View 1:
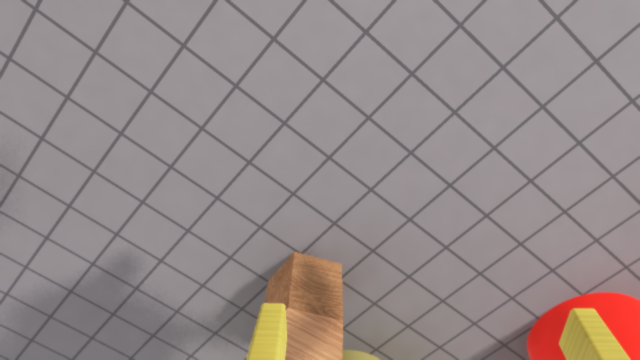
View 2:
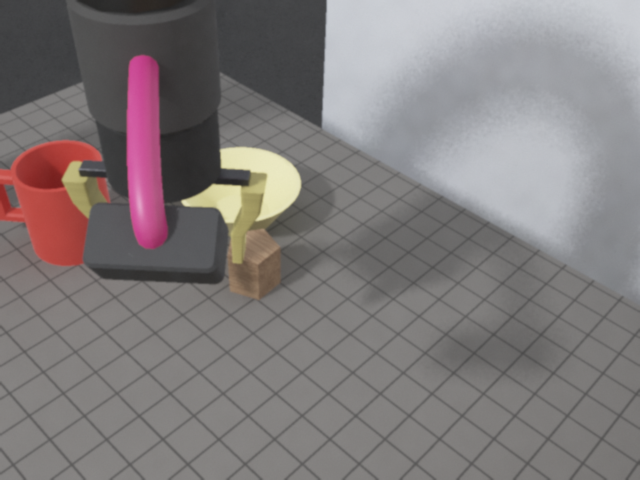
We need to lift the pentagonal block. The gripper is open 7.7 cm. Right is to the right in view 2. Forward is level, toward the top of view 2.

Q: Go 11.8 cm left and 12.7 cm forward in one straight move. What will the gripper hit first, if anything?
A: Nothing
